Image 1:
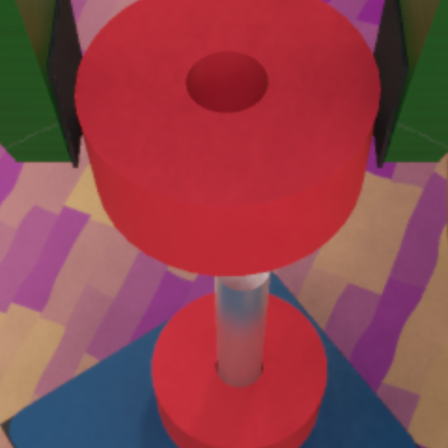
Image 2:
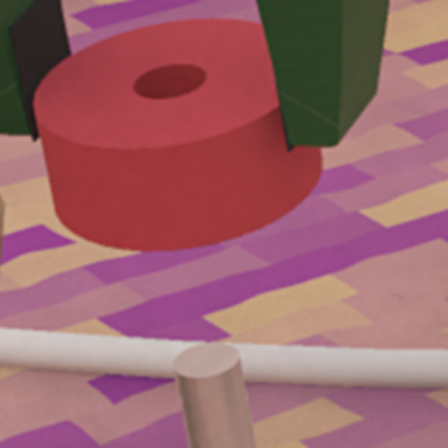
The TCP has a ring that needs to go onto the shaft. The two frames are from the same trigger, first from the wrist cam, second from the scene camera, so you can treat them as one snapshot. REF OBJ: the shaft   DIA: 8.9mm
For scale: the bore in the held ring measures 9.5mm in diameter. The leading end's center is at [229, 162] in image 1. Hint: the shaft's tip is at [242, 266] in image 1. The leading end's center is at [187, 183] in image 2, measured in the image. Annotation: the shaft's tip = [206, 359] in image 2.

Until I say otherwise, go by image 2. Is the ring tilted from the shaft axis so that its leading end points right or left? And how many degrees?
left, 1°

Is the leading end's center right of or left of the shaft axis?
right
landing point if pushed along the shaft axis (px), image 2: [221, 360]
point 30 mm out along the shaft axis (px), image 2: [167, 159]

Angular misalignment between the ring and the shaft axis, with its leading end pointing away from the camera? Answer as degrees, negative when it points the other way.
1

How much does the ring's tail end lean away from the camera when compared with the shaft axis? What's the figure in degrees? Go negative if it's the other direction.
-1
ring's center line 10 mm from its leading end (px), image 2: [175, 114]

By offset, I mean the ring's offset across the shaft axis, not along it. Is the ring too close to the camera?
Yes.
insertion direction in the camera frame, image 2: [0.22, 0.85, 0.48]
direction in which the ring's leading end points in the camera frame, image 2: [0.21, 0.84, 0.50]
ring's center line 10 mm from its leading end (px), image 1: [227, 109]
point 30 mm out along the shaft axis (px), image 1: [246, 144]
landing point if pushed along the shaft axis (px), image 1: [229, 266]
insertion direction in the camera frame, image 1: [0.00, 0.48, 0.88]
